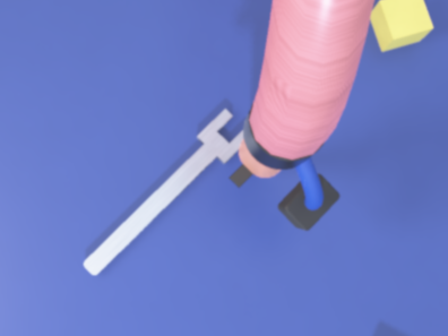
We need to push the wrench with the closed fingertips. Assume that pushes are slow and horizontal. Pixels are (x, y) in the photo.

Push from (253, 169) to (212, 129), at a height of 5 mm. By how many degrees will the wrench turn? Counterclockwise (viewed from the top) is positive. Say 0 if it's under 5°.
17
